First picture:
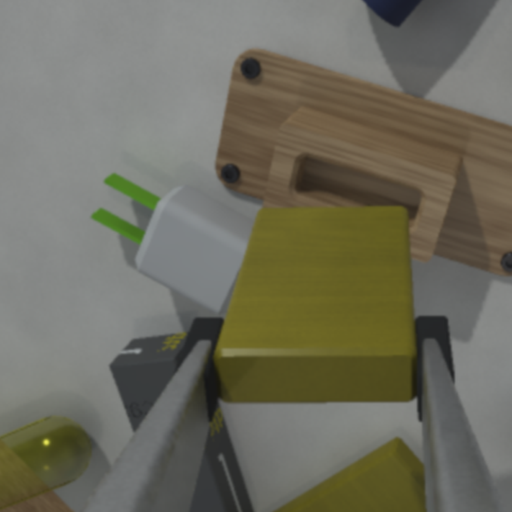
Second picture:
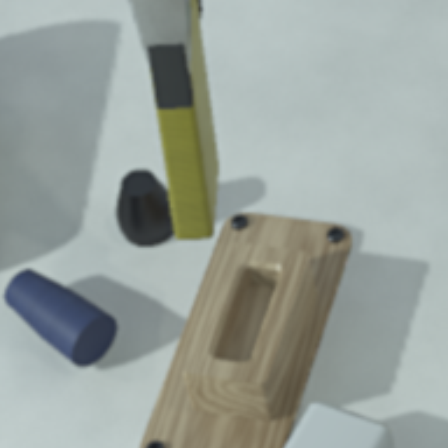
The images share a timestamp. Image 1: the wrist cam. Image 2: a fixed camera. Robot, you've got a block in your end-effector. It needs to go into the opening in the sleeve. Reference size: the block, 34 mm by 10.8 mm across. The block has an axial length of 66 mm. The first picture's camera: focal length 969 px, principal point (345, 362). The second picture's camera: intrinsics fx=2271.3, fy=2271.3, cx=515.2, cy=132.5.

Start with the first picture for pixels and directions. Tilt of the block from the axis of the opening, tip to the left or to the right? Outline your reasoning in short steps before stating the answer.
Tip at (333, 227)
50 mm back along its center line: (320, 332)
If it were straight, that would be at (273, 320)
The difference has a component of 46.7 px to the right
At about 5.35 px/mm, that's 46.7 / 5.35 = 8.7 mm
Its tail end leans asin(8.7 / 50) = 10° that way, so its tip points to the left
=> left
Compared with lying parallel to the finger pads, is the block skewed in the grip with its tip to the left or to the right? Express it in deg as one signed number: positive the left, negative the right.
0
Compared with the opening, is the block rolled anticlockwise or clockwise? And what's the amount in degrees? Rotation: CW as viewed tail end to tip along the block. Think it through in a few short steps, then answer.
Across its tip, its midline runs from (262, 228) to (403, 227)
Matched to the opening, that would run from (263, 210) to (401, 244)
So it's rolled about 15° anticlockwise
=> 15° anticlockwise
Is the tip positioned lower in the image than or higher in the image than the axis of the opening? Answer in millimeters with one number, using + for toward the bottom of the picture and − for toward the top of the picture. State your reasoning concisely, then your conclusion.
Tip at (333, 227), opening at (356, 194)
Gap along the axis ≈ 46.4 mm
Pushed straight in, it lands at (370, 169)
Its miss has a component of 26.1 px toward the top of the picture
Scale that way ≈ 3.6 px/mm
Offset = 26.1 / 3.6 = 7.2 mm
=> -7.2
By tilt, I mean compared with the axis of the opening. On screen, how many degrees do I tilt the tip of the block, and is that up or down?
2°, down
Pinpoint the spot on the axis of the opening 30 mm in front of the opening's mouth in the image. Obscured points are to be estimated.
(332, 232)
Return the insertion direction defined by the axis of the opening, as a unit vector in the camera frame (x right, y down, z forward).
[0.21, -0.46, 0.86]
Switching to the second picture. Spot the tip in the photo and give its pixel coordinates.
(198, 202)
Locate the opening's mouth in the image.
(246, 310)
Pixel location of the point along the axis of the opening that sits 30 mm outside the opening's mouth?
(231, 247)
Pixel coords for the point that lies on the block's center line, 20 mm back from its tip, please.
(190, 147)
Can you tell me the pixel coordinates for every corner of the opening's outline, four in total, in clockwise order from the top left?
(244, 262), (280, 267), (248, 360), (211, 354)
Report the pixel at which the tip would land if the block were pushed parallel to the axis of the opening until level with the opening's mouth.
(223, 301)
